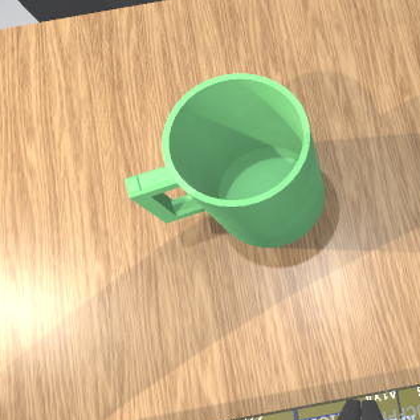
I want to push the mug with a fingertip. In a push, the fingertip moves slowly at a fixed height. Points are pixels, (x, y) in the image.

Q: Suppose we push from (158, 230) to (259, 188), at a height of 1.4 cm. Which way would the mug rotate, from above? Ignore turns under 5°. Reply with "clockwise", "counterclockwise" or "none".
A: none
